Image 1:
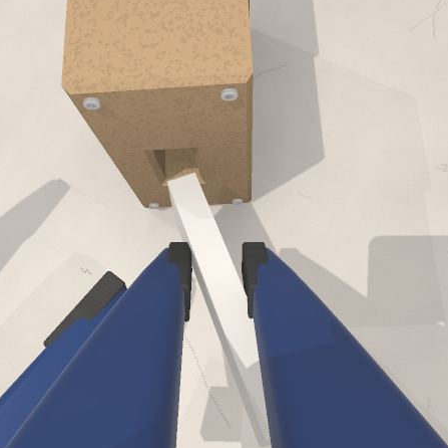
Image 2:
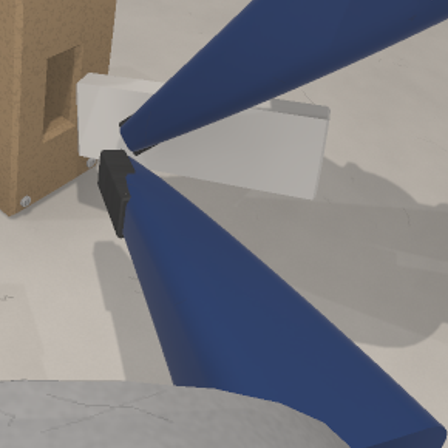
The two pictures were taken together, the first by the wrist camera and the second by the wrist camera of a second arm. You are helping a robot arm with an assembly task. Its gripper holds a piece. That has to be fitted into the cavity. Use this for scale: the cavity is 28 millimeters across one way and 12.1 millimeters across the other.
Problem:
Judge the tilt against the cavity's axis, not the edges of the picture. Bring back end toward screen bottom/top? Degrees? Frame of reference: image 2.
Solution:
Toward screen bottom, 20°

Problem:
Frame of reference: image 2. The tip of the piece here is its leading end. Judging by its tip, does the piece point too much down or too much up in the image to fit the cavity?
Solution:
down
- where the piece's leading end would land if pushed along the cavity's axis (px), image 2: [64, 103]
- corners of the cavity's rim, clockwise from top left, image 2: [51, 62], [79, 49], [72, 123], [46, 137]
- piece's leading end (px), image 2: [82, 114]

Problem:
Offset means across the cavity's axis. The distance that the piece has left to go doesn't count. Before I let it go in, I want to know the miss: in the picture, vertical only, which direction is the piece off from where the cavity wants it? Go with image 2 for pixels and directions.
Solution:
Down
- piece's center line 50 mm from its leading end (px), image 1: [242, 345]
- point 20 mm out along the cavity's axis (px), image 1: [178, 230]

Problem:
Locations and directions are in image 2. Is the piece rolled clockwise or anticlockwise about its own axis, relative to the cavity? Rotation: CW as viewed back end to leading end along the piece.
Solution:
clockwise

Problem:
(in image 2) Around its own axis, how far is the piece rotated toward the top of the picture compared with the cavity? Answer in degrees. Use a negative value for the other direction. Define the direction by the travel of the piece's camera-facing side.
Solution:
5
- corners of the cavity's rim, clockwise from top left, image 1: [150, 152], [192, 150], [200, 182], [165, 184]
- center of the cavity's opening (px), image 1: [177, 168]
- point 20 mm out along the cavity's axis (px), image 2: [110, 123]
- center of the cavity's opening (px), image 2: [62, 94]

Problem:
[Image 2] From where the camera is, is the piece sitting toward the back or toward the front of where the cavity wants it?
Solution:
back

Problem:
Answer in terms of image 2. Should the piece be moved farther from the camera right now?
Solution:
No
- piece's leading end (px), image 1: [183, 195]

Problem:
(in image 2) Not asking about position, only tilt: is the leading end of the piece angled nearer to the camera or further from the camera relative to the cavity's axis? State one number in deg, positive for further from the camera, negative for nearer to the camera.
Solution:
-8

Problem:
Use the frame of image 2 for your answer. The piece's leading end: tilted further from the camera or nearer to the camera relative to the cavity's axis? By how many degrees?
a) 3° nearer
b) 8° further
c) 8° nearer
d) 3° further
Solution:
c
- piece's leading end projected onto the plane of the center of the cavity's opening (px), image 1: [183, 172]
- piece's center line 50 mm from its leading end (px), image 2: [240, 140]
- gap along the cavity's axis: 7.8 mm

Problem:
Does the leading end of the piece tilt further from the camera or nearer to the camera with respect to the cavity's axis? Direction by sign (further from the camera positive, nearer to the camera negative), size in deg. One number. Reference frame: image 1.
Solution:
13

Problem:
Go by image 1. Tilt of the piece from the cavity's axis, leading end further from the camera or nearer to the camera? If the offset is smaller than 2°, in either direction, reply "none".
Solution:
further
